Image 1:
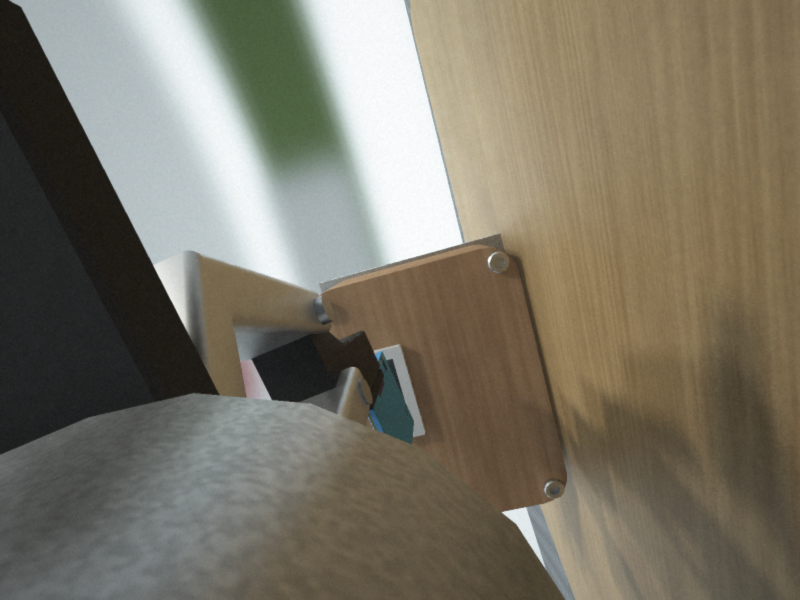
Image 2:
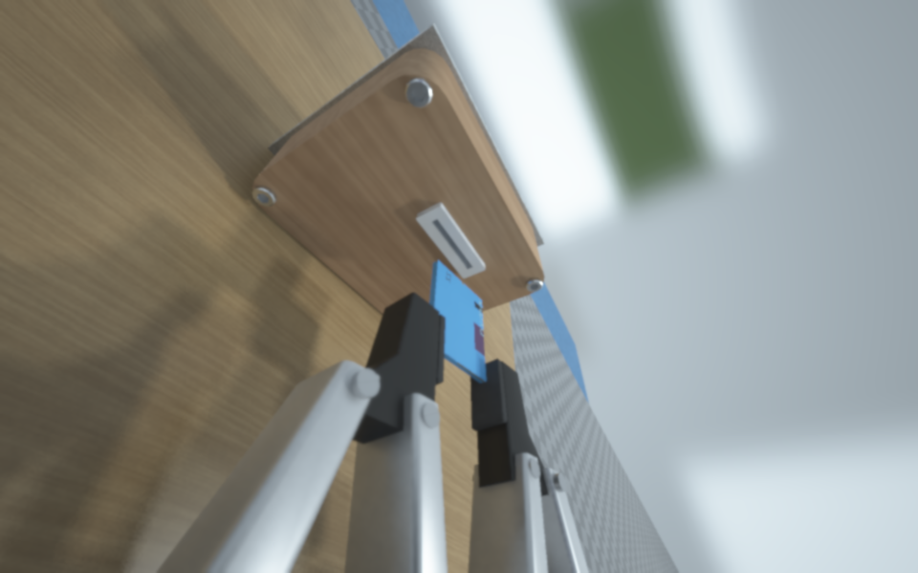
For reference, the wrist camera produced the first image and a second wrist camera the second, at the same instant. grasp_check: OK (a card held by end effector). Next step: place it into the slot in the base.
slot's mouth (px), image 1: [399, 394]
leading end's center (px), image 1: [395, 387]
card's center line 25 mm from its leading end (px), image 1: [386, 426]
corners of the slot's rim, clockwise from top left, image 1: [385, 360], [392, 358], [412, 426], [405, 428]
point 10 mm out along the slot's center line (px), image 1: [396, 406]
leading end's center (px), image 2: [458, 282]
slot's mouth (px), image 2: [453, 245]
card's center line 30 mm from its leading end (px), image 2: [457, 358]
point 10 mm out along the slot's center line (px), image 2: [452, 265]
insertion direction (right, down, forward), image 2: [0.00, -0.72, 0.70]
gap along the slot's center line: 11.4 mm
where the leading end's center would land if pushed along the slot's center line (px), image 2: [458, 259]
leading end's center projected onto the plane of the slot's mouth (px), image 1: [398, 374]

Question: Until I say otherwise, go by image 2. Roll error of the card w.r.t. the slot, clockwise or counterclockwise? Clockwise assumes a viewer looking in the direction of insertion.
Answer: counterclockwise

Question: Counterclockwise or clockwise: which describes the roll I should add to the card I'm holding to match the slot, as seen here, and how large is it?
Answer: Clockwise, 8°.

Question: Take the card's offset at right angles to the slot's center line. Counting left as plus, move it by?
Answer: 2.1 mm

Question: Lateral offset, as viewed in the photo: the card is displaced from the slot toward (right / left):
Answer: Right

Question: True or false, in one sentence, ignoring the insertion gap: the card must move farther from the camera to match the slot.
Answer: False, it must not move farther from the camera.
